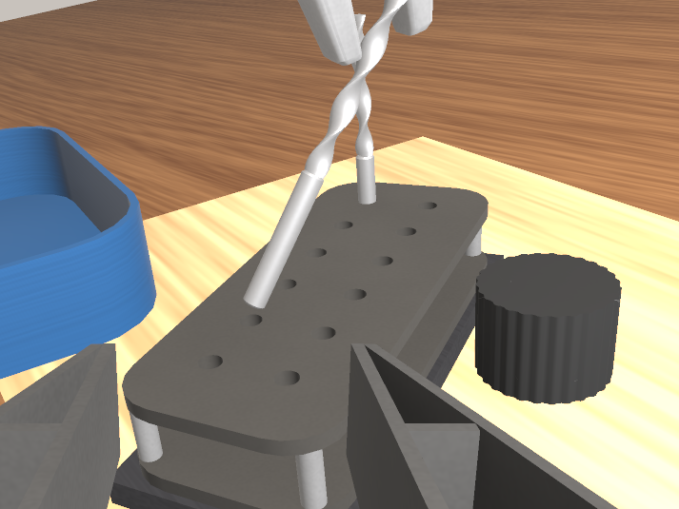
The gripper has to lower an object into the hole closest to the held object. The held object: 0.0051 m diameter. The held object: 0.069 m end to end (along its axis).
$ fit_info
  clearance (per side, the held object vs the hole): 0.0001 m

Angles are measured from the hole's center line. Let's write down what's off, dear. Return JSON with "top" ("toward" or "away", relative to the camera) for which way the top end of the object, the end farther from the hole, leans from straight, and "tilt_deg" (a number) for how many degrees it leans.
{"top": "away", "tilt_deg": 11}

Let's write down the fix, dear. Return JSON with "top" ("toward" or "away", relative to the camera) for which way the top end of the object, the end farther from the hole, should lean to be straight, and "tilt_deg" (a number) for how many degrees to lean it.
{"top": "toward", "tilt_deg": 11}

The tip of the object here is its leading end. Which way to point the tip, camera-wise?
Away from the camera.

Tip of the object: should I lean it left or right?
Right.

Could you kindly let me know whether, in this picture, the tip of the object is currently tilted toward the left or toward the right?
The tip is tilted toward the left.

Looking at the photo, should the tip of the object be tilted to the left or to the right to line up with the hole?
To the right.

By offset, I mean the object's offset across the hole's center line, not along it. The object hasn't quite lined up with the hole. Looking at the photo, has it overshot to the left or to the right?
It has overshot to the right.

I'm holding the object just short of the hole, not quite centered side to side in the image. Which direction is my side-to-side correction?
Leftward.

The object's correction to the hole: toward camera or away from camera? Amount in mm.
Away from camera, 2.8 mm.

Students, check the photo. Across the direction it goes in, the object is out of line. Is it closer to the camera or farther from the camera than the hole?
Closer
